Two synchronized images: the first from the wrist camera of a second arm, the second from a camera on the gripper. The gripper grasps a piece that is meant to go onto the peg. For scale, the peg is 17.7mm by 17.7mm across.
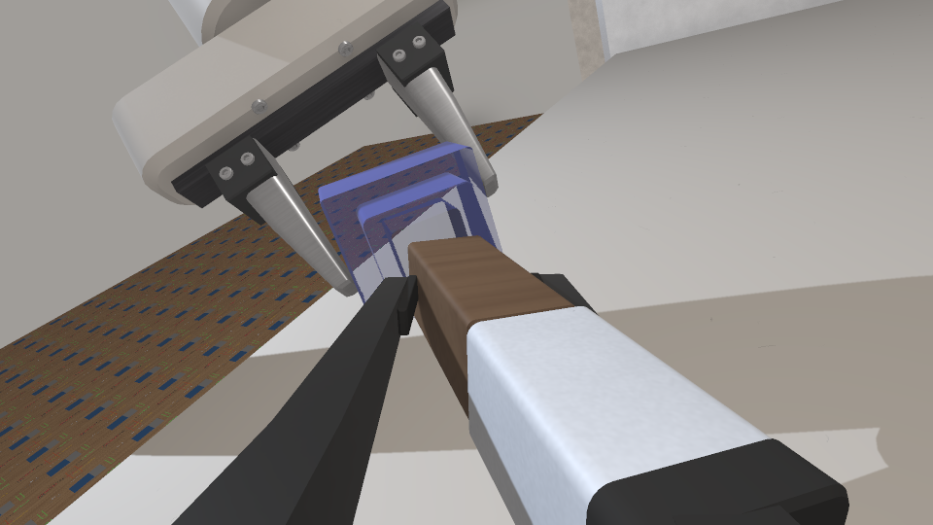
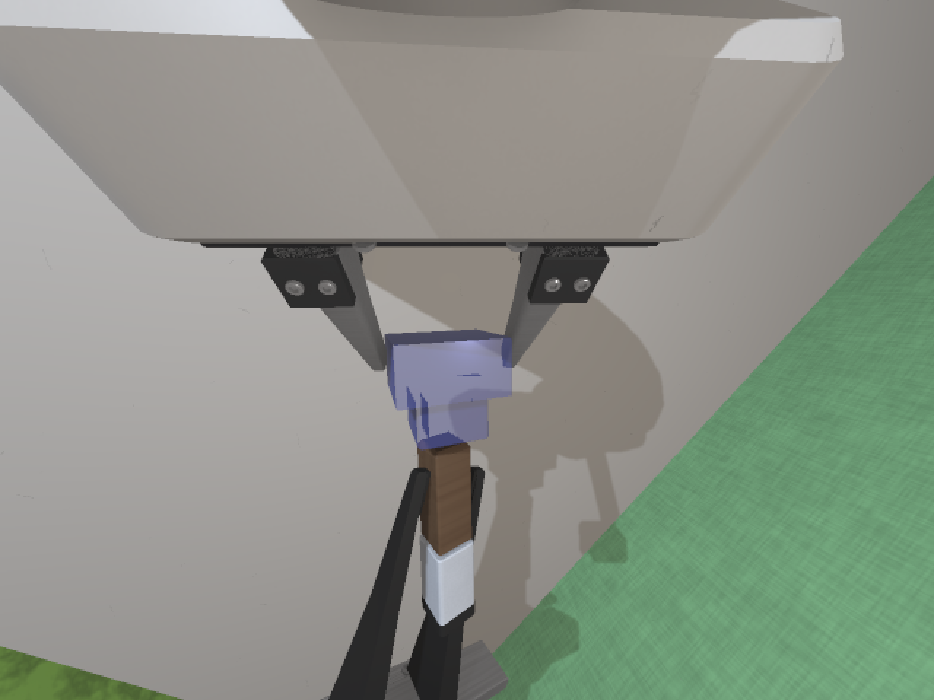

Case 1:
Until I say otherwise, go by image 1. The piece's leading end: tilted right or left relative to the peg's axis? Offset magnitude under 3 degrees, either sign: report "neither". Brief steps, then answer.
Leading end at [436, 252]
30 mm back along its center line: [411, 226]
If it were straight, that would be at [412, 226]
The difference has a component of 0.3 px left
At about 3.26 px/mm, that's 0.3 / 3.26 = 0.1 mm
Its tail end leans asin(0.1 / 30) = 0° that way
Answer: neither
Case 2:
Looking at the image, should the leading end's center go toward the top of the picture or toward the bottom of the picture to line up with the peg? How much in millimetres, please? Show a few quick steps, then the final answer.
Leading end at [436, 252], peg at [444, 272]
Gap along the axis ≈ 6.3 mm
Pushed straight on, it lands at [442, 260]
Its miss has a component of 12.6 px toward the top of the picture
Scale that way ≈ 4.02 px/mm
Offset = 12.6 / 4.02 = 3.1 mm
Answer: 3.1 mm down
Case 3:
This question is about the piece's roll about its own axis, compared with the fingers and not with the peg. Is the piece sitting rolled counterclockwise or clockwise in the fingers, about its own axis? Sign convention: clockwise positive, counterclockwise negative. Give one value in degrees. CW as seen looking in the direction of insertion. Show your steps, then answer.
Across its leading end, its midline runs from [382, 274] to [487, 232]
Square in the fingers, that would run from [389, 287] to [482, 219]
So it's rolled about 15° counterclockwise
Answer: -15
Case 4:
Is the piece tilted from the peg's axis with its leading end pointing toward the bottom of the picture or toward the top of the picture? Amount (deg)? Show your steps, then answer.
Leading end at [436, 252]
30 mm back along its center line: [411, 226]
If it were straight, that would be at [412, 226]
The difference has a component of 0.2 px toward the top of the picture
At about 3.22 px/mm, that's 0.2 / 3.22 = 0.1 mm
Its tail end leans asin(0.1 / 30) = 0° that way
Answer: 0 degrees
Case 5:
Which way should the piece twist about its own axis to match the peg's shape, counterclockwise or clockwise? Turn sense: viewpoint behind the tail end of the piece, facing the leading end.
counterclockwise
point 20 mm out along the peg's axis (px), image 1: [425, 250]
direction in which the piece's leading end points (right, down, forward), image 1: [0.30, 0.29, -0.91]
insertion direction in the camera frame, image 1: [0.30, 0.29, -0.91]
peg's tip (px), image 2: [443, 440]
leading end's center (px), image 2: [446, 429]
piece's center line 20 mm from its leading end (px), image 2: [444, 384]
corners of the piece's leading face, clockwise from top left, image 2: [407, 422], [466, 413], [490, 438], [419, 451]
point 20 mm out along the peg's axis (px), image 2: [442, 396]
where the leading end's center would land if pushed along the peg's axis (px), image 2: [446, 443]
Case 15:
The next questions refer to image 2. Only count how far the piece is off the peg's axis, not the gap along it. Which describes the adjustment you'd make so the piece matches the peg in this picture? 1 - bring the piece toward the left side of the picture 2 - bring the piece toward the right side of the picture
1
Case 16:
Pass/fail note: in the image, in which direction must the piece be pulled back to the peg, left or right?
Left
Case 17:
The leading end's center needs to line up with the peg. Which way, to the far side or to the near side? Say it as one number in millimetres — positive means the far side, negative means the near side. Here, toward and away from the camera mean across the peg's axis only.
2.9
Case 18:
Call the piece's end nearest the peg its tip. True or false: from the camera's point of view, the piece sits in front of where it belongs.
True
